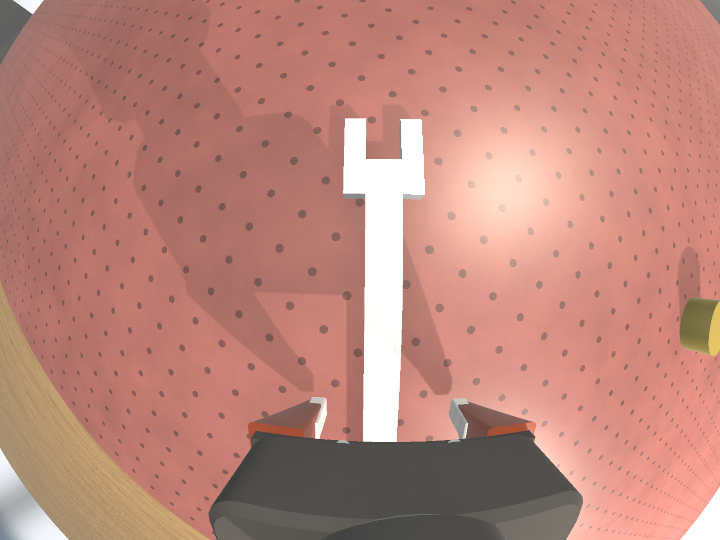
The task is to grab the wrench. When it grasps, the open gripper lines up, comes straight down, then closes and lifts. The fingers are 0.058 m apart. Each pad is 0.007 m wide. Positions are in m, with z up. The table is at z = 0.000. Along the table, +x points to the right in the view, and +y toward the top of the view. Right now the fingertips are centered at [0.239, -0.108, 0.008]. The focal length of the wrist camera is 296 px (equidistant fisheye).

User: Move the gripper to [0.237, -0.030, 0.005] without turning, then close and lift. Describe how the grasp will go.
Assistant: It's held firmly, and lifts cleanly.

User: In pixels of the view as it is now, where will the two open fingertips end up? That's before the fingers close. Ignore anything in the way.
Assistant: [319, 237] and [450, 240]

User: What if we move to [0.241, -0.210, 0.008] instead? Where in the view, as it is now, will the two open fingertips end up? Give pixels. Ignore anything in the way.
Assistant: [337, 539] and [431, 538]
